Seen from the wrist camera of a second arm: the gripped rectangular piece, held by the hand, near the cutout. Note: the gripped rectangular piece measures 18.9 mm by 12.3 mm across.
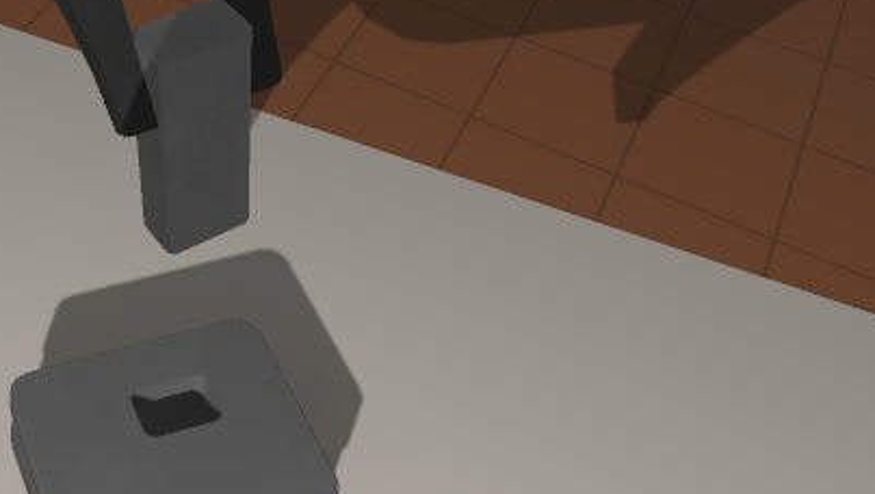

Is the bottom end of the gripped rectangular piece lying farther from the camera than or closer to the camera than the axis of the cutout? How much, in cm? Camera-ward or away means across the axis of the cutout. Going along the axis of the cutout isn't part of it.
closer, 0.43 cm
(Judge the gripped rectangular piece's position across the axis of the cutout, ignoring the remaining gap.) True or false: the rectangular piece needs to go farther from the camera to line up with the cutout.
True
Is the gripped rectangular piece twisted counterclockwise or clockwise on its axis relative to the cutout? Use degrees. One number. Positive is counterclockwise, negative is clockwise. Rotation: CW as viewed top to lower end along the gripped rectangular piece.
9
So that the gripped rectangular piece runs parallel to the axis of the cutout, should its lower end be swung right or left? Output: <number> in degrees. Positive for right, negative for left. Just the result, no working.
-8
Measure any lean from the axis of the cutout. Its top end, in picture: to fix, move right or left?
right
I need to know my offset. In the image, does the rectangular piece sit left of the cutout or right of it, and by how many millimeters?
Left of it, 3.2 mm
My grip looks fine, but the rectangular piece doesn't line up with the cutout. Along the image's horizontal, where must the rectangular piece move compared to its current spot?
To the right of it.
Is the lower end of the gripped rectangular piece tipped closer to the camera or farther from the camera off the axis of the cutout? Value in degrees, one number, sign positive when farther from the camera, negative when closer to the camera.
-2
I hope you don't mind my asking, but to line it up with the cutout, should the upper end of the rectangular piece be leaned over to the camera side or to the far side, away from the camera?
Camera side
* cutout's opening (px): [176, 405]
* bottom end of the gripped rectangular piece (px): [195, 219]
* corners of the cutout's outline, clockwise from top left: [127, 392], [203, 372], [225, 418], [147, 440]
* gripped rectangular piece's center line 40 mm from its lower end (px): [190, 57]
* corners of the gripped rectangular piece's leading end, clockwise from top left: [140, 219], [220, 184], [252, 220], [170, 257]
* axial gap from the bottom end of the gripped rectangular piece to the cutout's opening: 7.67 cm
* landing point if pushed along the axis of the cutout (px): [161, 416]
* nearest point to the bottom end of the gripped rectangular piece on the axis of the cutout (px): [214, 207]
